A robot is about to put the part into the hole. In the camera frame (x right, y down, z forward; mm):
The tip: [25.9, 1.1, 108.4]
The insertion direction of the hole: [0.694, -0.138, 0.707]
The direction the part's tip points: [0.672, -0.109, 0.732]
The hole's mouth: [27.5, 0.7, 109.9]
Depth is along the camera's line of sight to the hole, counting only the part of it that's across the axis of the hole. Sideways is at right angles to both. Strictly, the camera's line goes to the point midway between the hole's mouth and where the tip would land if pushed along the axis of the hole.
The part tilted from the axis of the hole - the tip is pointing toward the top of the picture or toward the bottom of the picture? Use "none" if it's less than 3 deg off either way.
none
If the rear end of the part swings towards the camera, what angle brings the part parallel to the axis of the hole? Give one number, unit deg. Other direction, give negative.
-2.2
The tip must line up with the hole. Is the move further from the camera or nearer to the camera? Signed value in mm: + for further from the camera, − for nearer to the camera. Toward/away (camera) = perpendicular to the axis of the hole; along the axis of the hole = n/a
-0.1
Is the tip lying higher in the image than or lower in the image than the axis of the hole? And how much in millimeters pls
0.0 mm
